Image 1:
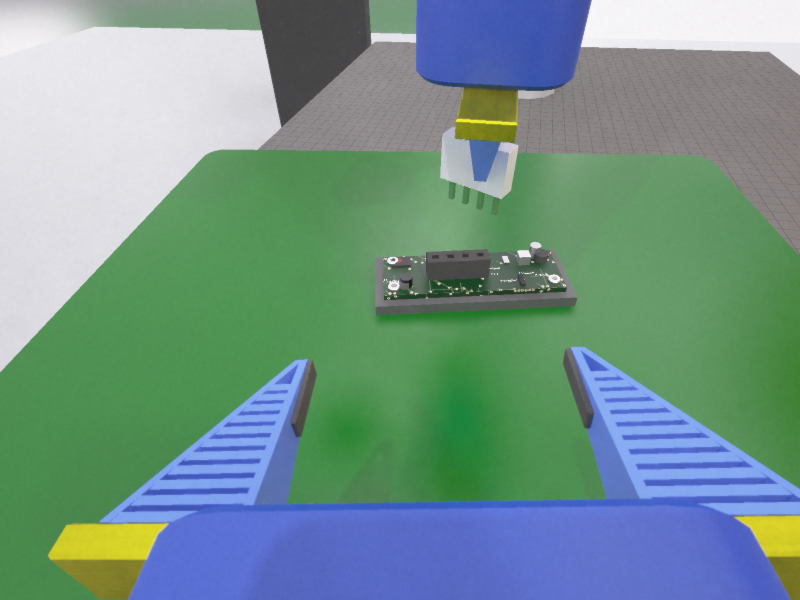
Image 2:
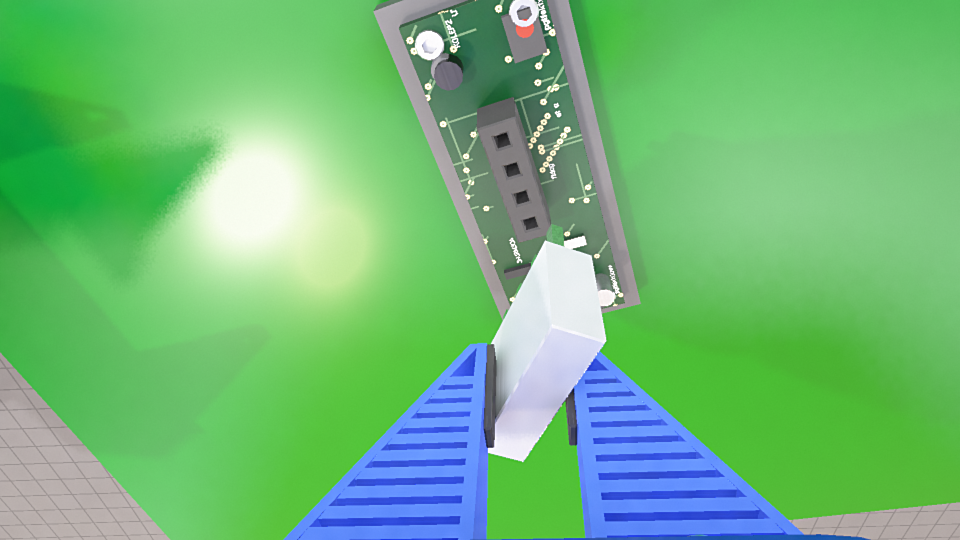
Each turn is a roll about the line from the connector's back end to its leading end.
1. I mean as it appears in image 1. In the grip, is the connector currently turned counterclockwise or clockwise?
Clockwise

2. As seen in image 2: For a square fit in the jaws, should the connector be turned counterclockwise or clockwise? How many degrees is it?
26° counterclockwise

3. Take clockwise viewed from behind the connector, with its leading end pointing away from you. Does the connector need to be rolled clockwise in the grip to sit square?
No

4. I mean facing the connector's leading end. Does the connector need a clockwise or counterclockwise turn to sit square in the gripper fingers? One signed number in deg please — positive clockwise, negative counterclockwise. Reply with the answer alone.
26
